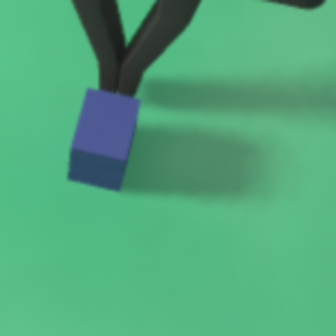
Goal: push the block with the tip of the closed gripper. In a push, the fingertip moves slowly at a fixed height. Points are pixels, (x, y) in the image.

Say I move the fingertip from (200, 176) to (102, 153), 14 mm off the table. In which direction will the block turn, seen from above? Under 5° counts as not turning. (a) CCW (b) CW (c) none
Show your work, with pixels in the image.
In the image, it goes mostly left.
The center of mass is at (103, 140).
The push's line passes below the center of mass.
Pushing left, below the center of mass, turns it clockwise.
Answer: b
